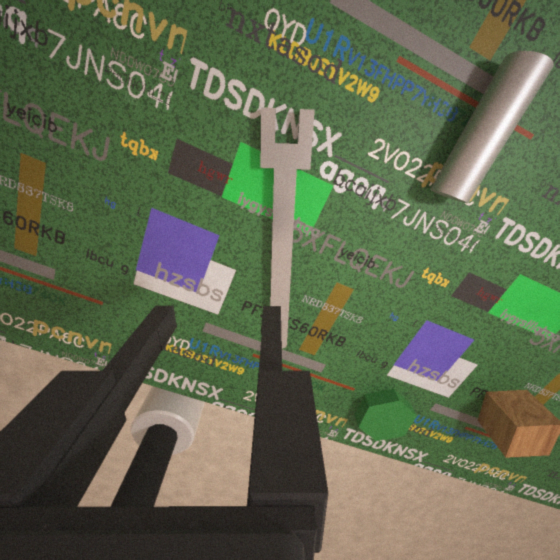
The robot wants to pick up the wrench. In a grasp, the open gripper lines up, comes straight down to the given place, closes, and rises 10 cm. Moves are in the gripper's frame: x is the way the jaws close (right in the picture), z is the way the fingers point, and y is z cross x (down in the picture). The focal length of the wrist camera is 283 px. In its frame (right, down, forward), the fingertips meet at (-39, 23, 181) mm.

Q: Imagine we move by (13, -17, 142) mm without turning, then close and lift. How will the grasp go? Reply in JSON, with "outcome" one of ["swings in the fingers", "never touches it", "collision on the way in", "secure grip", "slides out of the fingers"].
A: {"outcome": "collision on the way in"}

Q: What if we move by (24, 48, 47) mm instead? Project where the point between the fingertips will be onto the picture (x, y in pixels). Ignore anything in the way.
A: (262, 336)

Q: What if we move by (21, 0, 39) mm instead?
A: (256, 289)

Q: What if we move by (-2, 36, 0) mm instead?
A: (220, 361)

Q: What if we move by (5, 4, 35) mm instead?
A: (234, 296)

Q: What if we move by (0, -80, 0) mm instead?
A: (207, 183)

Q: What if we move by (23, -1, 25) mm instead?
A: (258, 297)

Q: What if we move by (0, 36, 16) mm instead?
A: (227, 347)

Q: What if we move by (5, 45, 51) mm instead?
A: (239, 330)
